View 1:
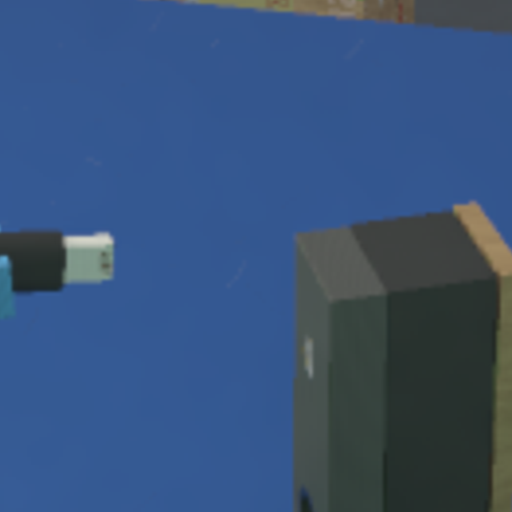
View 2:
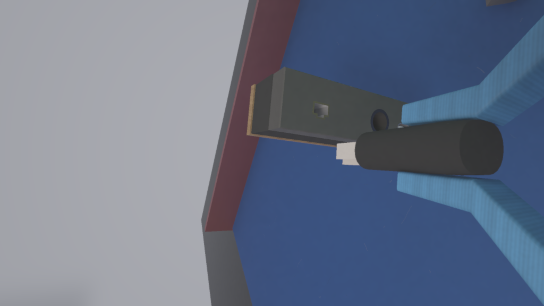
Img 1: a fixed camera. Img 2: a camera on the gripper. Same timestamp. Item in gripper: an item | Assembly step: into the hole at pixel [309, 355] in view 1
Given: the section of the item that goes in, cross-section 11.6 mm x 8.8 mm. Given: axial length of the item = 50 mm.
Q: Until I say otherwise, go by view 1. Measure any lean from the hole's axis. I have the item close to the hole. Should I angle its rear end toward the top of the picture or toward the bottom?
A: Bottom
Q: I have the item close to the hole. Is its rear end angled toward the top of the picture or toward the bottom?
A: Top
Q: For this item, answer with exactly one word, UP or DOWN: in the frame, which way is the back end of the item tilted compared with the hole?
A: UP
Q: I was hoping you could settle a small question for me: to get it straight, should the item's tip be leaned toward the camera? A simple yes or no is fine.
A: Yes
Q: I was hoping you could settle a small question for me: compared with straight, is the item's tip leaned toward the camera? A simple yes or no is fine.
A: No
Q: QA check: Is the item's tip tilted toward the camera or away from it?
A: The tip is tilted 4° away from the camera.
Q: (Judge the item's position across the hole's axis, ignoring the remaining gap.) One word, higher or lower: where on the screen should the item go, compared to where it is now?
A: lower
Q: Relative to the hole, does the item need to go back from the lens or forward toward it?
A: Forward toward the lens, 14.8 mm.
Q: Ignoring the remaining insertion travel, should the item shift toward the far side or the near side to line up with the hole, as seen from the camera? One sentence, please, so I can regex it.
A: It should shift toward the near side.
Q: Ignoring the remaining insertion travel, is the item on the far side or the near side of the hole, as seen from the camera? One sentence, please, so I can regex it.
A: It is on the far side.
